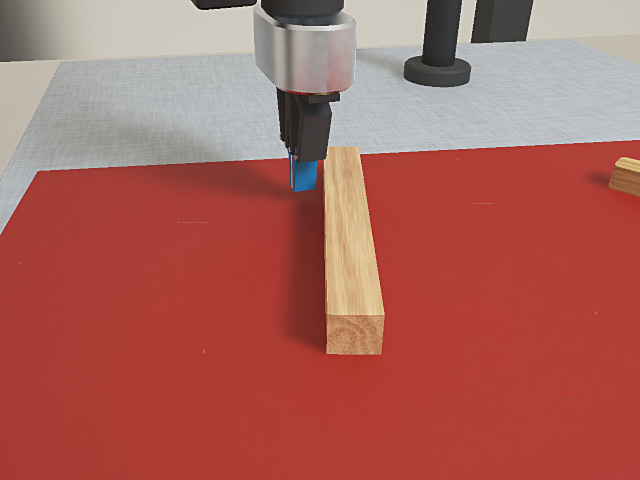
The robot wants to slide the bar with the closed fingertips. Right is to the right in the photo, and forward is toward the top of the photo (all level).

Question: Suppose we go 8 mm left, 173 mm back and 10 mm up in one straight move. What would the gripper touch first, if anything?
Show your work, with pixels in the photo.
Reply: Path of the gripper's tip: (302, 186) to (280, 305)
Height above the table: 13 mm to 23 mm
Nothing is in the way.
Answer: Nothing
